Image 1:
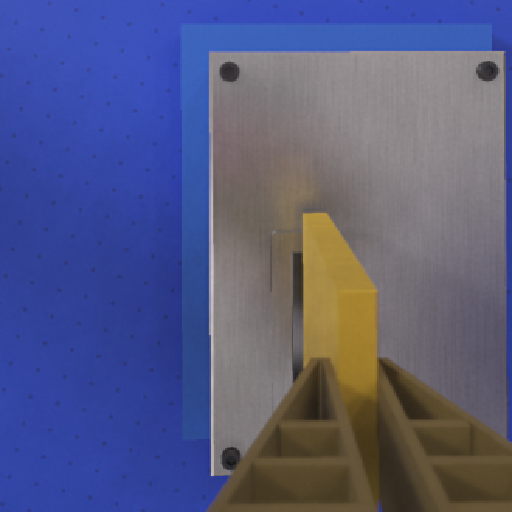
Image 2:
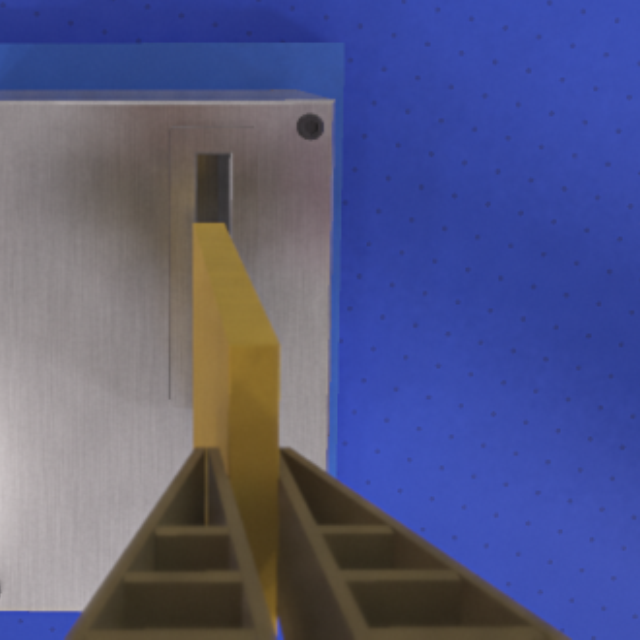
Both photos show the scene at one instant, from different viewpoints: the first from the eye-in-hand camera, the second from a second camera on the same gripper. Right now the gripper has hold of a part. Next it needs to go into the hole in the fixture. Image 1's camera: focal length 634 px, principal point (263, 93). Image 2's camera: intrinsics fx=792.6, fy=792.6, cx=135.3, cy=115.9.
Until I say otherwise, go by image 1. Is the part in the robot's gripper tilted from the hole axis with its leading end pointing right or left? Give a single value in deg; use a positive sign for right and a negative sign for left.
0

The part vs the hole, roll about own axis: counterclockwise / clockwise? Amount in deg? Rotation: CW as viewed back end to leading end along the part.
0°

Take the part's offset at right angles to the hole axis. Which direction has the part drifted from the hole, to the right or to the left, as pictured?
It has drifted to the right.

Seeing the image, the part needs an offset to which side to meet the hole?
The left

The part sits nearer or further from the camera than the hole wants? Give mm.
Nearer, 12 mm.

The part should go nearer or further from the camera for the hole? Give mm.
Further, 12 mm.
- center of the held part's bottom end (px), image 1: (315, 307)
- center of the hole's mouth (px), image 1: (306, 345)
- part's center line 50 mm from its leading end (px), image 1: (343, 400)
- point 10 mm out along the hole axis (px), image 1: (309, 361)
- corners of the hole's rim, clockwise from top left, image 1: (293, 253), (319, 253), (320, 438), (293, 438)
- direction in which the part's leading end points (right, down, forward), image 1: [-0.02, 0.01, 1.00]
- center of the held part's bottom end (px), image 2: (208, 339)
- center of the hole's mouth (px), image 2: (213, 269)
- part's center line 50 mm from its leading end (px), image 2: (237, 468)
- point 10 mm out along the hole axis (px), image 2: (217, 283)
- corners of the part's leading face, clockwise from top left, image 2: (193, 223), (223, 223), (222, 453), (192, 453)
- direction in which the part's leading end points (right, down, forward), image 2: [0.01, -0.09, 1.00]
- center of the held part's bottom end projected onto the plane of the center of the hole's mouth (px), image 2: (205, 327)
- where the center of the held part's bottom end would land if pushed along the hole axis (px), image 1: (312, 298)

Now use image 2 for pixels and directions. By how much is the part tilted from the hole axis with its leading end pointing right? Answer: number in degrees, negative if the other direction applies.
0

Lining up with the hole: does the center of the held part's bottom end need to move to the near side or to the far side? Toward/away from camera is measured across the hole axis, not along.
near side
